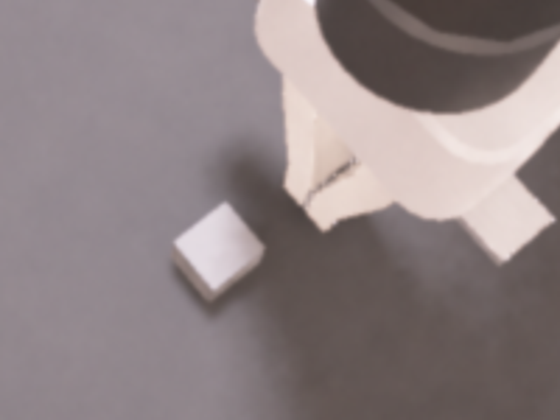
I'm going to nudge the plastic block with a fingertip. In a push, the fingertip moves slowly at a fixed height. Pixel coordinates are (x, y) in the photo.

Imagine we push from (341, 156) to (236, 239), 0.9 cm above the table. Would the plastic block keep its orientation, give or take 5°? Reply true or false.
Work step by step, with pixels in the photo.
In the photo, it goes mostly left.
The center of mass is at (217, 252).
The push's line passes through the center of mass.
Pushing left, through the center of mass, slides it with almost no turn.
Answer: true
